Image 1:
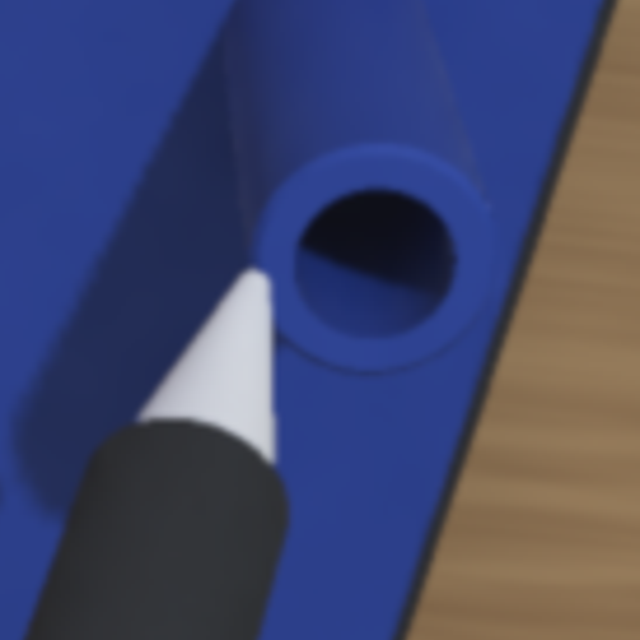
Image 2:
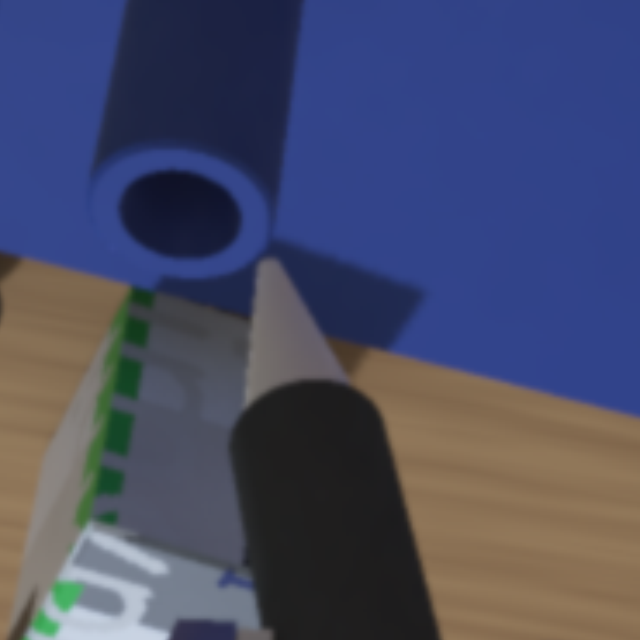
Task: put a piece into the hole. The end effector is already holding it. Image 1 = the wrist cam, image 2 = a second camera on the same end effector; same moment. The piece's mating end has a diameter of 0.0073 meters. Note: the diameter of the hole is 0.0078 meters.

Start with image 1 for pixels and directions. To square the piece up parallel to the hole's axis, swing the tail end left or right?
right

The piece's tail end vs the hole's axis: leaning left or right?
left

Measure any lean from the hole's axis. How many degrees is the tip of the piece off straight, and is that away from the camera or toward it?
9°, toward the camera

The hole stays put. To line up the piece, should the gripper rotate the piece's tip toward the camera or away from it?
Rotate the tip 9° away from the camera.

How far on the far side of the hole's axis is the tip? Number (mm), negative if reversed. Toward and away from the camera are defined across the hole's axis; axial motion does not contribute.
-1.5
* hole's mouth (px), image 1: (375, 264)
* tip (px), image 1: (254, 284)
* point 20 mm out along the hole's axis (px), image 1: (414, 442)
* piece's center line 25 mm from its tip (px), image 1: (149, 617)
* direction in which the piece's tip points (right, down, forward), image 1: [0.19, -0.61, 0.77]
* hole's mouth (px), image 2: (180, 215)
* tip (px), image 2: (269, 268)
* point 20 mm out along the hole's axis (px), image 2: (140, 459)
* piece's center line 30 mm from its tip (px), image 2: (341, 595)
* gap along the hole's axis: 3.5 mm
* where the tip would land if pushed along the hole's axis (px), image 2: (274, 228)
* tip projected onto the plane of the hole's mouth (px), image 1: (250, 257)
